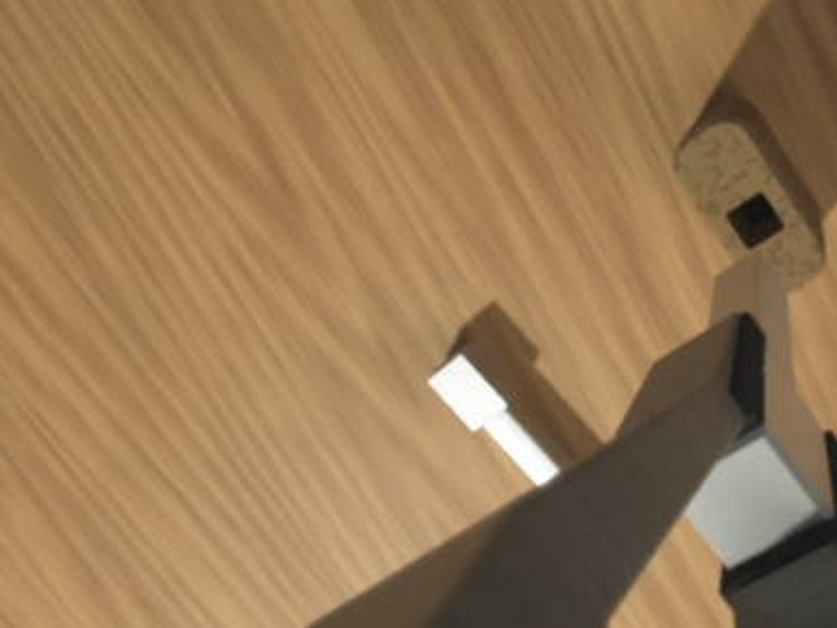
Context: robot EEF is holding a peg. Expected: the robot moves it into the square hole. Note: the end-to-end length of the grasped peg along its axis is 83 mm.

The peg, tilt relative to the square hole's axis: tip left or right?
Left

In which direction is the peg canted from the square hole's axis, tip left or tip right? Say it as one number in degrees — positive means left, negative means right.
2

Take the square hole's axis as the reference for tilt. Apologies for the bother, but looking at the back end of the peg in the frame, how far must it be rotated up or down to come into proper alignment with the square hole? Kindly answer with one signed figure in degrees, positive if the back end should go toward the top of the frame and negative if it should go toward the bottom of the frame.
+3°

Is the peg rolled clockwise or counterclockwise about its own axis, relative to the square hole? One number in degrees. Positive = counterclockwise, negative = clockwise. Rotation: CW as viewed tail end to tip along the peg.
1

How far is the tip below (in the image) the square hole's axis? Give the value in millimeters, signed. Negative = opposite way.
0.1

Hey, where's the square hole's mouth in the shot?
[755, 220]

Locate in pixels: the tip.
[750, 284]

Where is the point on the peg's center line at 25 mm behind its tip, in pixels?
[749, 330]

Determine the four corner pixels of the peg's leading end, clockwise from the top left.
[711, 277], [758, 248], [788, 292], [742, 320]

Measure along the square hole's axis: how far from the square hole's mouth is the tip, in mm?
Hard to tell from nearly end-on: roughly 53 to 79 mm. A look from the side would help.

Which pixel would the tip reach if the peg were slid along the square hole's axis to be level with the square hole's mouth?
[758, 221]

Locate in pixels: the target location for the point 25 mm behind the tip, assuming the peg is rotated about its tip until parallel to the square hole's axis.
[745, 323]

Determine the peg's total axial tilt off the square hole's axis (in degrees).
4
